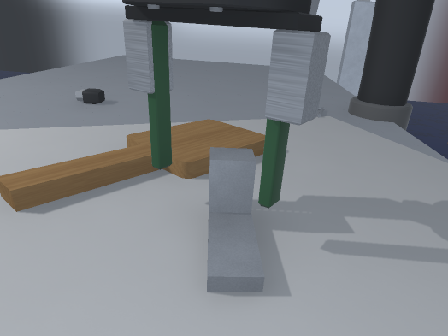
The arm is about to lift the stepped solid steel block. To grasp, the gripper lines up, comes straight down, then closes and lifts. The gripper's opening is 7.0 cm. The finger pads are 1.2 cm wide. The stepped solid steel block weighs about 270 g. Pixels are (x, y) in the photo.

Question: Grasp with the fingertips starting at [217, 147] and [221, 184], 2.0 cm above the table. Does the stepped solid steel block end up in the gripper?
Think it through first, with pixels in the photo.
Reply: Way in: a finger hits the stepped solid steel block at [231, 155].
Answer: No
